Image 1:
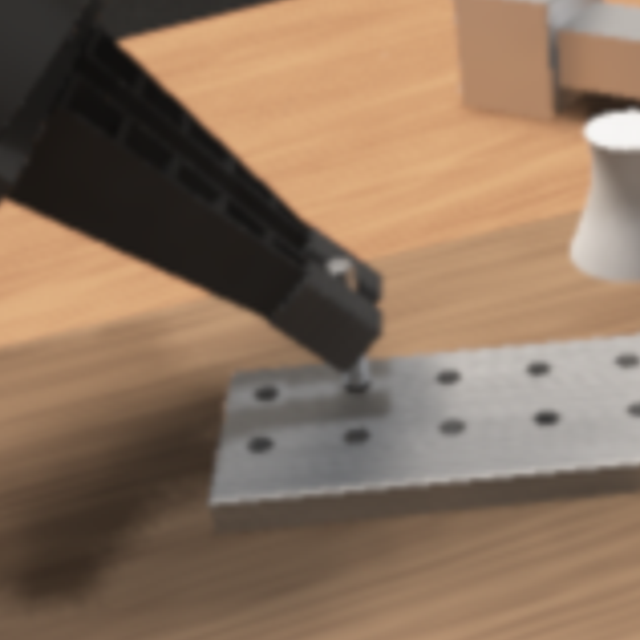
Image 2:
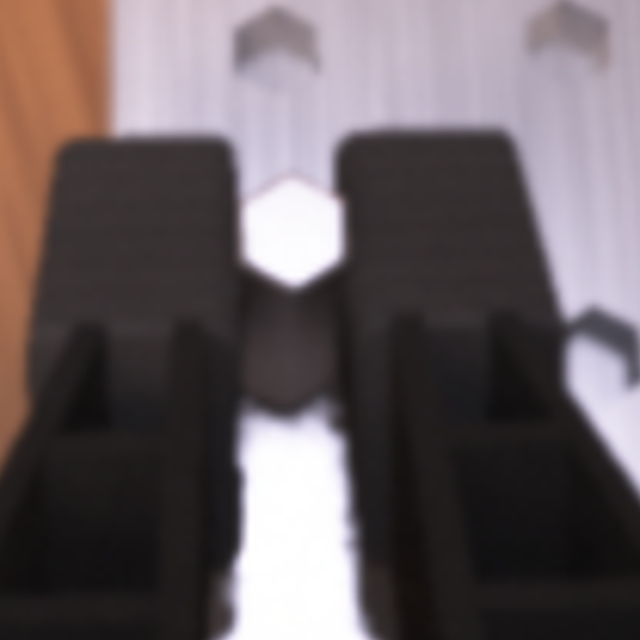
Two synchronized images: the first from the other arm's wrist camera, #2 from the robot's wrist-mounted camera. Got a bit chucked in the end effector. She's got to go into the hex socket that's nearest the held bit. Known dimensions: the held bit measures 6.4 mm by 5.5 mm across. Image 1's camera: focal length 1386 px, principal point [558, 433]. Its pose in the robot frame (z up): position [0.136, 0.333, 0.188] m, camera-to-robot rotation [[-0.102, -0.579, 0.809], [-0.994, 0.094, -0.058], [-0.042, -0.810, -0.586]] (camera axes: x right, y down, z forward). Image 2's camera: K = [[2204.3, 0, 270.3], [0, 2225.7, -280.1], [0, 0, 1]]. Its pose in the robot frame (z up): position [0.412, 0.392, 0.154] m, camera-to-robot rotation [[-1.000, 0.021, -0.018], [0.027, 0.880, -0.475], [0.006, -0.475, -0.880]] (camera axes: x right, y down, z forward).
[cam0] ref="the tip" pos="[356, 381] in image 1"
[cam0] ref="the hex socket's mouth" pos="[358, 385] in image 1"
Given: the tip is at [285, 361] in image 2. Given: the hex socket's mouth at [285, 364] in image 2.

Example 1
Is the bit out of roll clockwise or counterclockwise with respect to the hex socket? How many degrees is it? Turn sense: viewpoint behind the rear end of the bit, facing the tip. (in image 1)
0°
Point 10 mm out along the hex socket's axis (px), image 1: [352, 349]
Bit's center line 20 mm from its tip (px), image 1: [345, 307]
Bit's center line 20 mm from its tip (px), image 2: [290, 283]
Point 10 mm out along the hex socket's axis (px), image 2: [287, 327]
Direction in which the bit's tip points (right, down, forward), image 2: [-0.01, 0.47, 0.88]
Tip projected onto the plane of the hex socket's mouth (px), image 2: [284, 366]
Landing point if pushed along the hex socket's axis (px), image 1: [357, 385]
